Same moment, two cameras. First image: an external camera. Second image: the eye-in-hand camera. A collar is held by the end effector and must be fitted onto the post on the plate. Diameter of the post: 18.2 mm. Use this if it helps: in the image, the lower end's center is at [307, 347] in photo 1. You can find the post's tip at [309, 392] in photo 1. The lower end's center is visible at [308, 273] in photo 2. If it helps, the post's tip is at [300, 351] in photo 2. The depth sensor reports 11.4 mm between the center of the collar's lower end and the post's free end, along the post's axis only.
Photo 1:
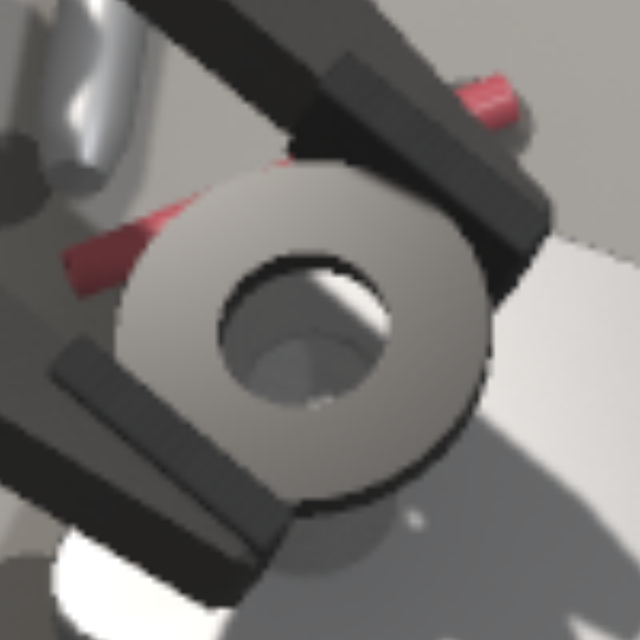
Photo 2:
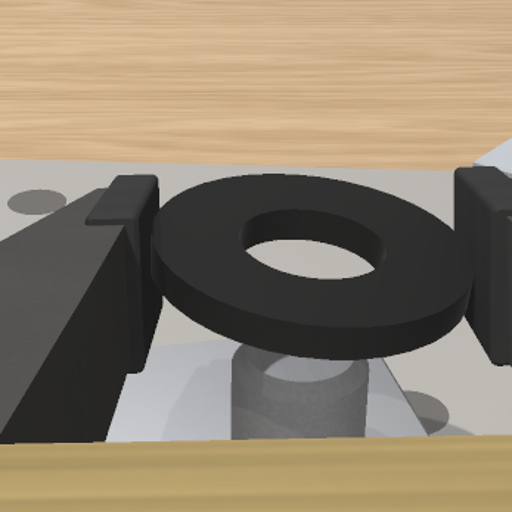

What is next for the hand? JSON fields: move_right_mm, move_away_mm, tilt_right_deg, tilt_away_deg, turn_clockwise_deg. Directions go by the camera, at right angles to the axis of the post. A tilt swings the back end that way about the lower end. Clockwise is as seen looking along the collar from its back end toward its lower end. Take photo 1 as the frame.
{"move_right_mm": -0.1, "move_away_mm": 0.9, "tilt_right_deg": 3, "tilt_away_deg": 4, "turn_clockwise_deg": 0}
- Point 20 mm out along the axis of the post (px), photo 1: [302, 299]
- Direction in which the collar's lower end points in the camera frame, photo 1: [0.03, 0.55, 0.84]
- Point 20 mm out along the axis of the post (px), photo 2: [306, 215]
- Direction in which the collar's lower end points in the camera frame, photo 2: [-0.10, 0.89, 0.44]
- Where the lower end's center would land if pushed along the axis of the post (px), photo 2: [305, 349]
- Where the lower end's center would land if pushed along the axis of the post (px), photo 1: [311, 399]
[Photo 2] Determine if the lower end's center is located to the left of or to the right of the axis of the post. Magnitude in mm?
1 mm right
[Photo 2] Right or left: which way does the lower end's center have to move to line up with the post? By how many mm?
1 mm left
